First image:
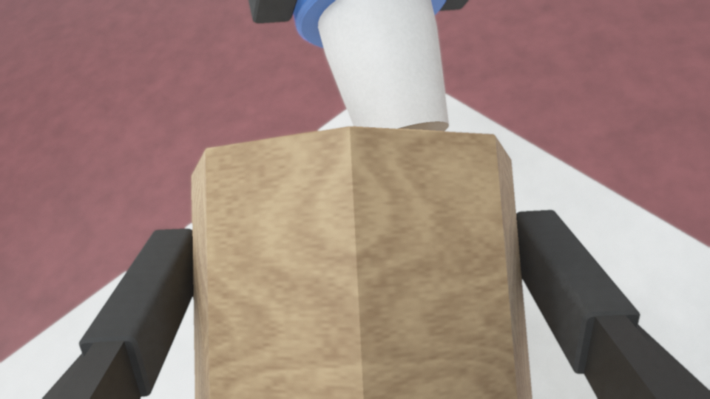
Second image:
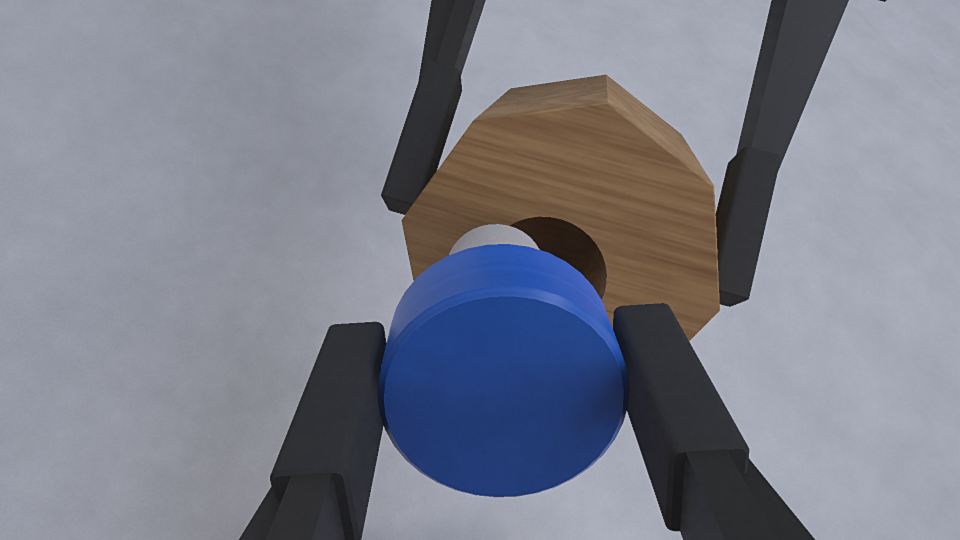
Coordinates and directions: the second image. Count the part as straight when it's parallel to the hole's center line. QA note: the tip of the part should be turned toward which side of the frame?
Right

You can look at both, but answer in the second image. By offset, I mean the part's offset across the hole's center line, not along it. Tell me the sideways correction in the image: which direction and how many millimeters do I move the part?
Right, 9.6 mm

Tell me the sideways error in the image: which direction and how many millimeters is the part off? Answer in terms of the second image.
Left, 9.6 mm

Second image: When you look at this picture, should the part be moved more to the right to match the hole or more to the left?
right

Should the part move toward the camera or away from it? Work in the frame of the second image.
away
